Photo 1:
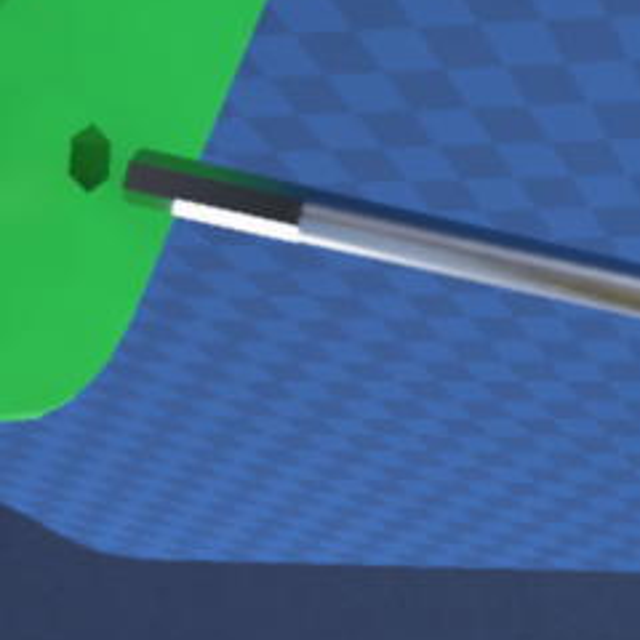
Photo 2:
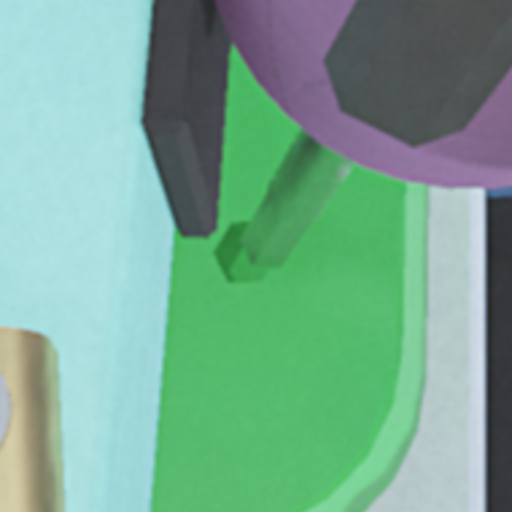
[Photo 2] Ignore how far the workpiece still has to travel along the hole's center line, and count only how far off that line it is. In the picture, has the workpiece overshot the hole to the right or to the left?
It has overshot to the right.
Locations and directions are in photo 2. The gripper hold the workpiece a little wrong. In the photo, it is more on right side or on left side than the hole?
Right side
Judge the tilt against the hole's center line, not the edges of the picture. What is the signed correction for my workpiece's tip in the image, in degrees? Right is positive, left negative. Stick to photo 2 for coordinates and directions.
23°
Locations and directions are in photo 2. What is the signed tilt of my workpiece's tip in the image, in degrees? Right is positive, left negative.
-23°
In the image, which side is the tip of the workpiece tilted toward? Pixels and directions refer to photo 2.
Left
